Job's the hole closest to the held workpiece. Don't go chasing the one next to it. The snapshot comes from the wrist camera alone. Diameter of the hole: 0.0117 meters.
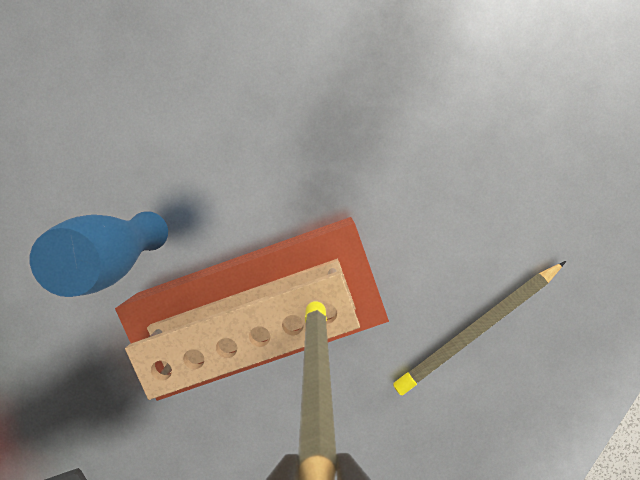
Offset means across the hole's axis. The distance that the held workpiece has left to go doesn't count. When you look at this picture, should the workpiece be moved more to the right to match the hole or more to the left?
right
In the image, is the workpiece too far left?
Yes
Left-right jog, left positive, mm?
-5.8 mm
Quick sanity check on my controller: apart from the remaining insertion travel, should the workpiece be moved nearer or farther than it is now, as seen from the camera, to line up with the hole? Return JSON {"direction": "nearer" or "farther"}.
{"direction": "farther"}
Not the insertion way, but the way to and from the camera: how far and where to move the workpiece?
3.4 mm farther from the camera
